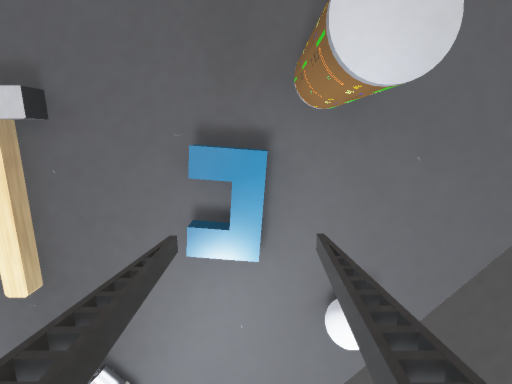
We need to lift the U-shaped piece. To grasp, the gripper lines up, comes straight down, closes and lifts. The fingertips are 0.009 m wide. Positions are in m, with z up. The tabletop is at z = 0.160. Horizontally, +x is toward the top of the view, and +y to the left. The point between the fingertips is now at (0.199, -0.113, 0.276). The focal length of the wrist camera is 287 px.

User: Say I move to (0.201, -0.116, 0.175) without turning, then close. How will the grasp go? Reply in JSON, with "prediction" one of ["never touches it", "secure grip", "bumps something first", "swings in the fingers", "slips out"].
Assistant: {"prediction": "secure grip"}

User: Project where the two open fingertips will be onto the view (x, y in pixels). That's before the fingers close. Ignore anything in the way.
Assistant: (214, 197) and (299, 196)

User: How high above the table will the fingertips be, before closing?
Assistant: 0.015 m

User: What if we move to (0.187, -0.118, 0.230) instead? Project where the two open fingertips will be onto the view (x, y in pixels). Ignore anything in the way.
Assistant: (204, 234) and (311, 233)
